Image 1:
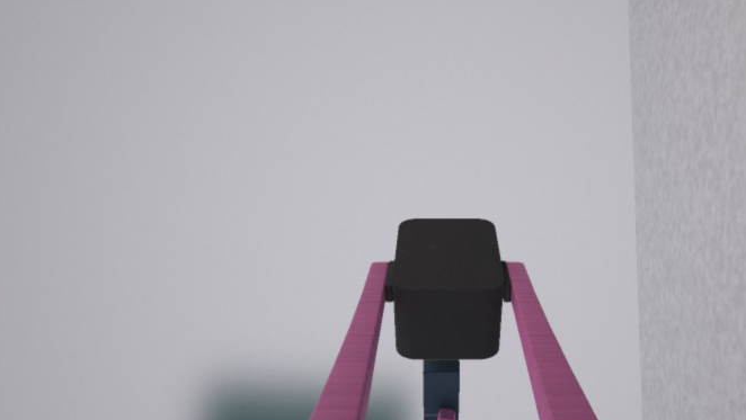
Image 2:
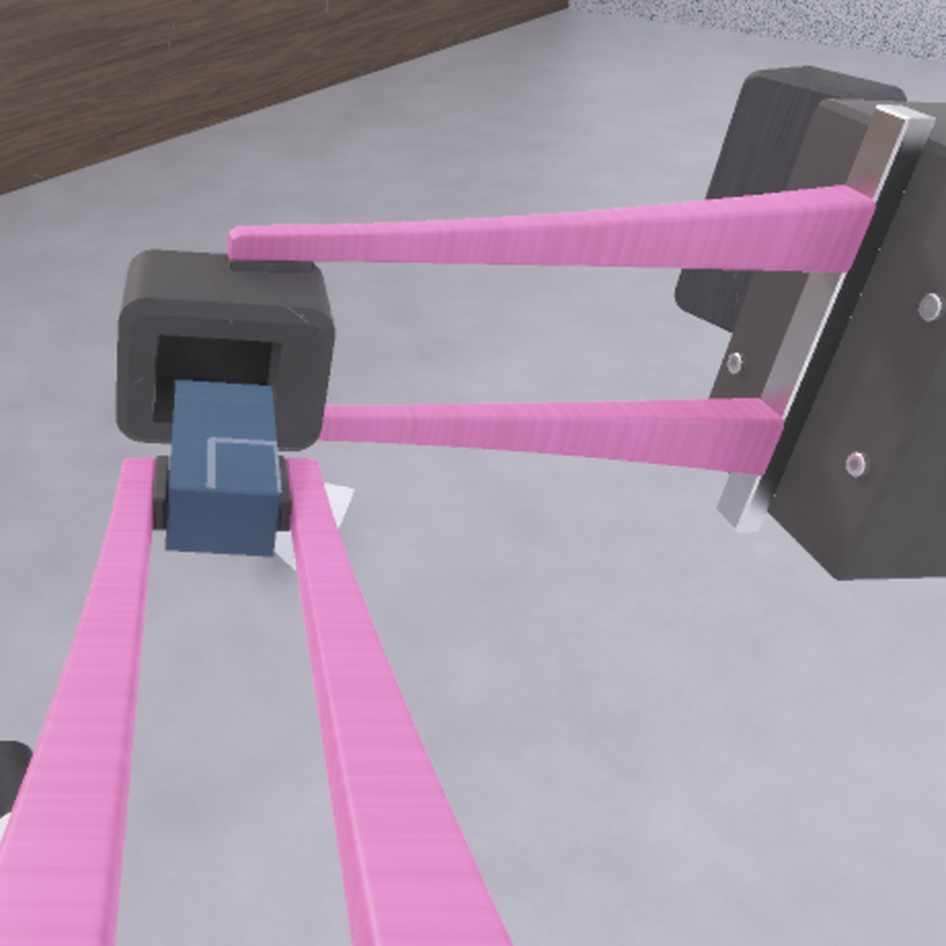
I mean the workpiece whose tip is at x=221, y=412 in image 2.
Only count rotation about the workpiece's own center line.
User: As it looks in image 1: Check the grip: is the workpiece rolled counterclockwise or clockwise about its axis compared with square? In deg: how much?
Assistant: Counterclockwise, 3.5°
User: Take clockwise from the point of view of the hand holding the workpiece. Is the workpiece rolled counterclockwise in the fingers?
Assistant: No
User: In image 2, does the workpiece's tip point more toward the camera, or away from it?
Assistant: Away
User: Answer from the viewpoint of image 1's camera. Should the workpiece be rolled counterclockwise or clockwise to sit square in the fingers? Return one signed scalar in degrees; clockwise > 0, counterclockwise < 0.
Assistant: 3.5
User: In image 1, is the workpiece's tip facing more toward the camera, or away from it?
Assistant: Toward
